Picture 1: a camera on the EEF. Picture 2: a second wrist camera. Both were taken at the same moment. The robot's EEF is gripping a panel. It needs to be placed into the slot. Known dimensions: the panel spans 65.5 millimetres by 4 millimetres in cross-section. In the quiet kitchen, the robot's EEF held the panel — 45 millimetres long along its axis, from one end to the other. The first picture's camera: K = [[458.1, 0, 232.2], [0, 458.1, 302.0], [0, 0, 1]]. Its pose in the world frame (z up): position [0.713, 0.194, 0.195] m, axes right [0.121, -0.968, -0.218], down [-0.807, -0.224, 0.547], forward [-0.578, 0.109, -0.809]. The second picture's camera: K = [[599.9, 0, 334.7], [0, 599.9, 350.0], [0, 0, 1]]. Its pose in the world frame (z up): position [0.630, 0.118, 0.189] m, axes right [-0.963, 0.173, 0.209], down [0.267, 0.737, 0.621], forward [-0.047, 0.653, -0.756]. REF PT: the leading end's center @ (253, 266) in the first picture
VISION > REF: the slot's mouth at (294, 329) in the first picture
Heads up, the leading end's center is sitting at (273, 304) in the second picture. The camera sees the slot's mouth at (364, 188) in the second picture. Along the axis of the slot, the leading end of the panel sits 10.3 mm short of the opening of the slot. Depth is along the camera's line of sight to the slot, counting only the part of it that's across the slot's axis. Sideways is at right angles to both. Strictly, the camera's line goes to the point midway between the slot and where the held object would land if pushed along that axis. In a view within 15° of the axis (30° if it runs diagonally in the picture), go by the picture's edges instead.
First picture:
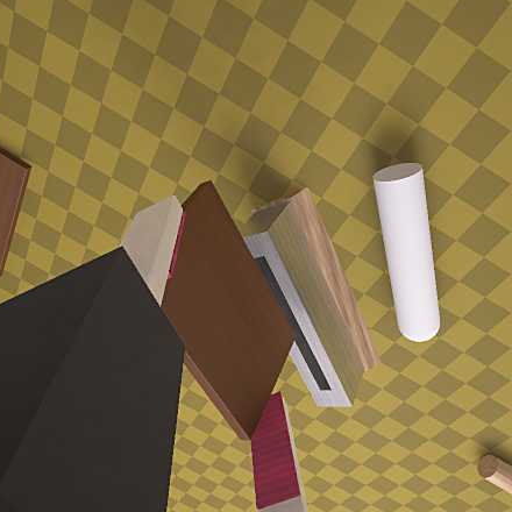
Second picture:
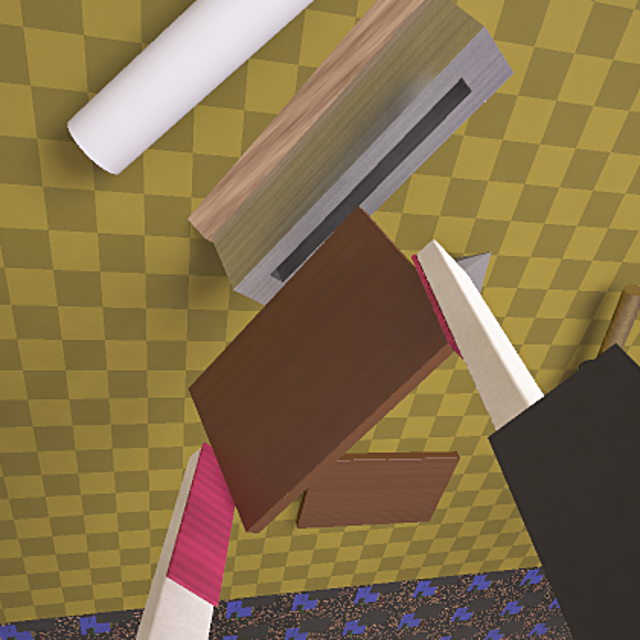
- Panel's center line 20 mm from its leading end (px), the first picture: (229, 306)
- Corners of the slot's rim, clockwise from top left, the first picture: (252, 258), (264, 255), (331, 390), (320, 390)
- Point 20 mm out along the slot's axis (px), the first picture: (275, 364)
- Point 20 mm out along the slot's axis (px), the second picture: (399, 237)
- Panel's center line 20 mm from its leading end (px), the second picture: (304, 357)
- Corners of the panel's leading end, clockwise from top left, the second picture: (357, 204), (367, 212), (199, 391), (187, 388)
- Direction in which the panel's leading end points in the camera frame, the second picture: [-0.43, -0.66, 0.61]
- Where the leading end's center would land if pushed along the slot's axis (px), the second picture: (261, 278)
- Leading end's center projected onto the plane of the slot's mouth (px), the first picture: (265, 250)
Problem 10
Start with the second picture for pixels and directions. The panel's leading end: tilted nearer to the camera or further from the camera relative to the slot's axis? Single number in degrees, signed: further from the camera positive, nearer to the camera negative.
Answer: 1
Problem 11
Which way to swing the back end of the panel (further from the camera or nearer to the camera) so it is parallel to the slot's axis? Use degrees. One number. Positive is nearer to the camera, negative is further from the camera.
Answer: -1
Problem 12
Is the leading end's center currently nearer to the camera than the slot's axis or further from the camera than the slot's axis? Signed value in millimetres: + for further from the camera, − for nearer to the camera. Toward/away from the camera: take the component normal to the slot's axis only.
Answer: 8.2
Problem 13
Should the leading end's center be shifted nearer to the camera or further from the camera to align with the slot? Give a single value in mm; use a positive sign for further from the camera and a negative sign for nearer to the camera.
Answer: -8.2
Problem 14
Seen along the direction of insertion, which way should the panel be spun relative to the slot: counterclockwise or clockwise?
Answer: It should be spun counterclockwise.
